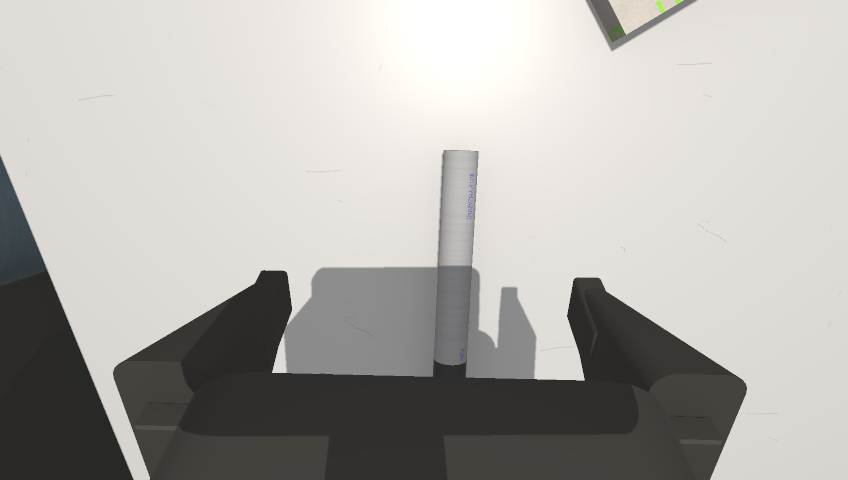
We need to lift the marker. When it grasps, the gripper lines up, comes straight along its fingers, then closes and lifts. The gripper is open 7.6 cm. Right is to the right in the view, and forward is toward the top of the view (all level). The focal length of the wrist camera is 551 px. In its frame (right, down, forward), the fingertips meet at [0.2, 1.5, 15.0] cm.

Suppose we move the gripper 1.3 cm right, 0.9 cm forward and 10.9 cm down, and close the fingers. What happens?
It's held firmly, and lifts cleanly.

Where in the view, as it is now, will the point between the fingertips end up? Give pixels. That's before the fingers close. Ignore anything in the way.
[459, 212]

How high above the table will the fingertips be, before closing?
0.8 cm

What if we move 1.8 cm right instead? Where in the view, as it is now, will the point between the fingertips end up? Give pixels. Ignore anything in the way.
[495, 294]

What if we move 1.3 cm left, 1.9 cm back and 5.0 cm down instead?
[394, 308]
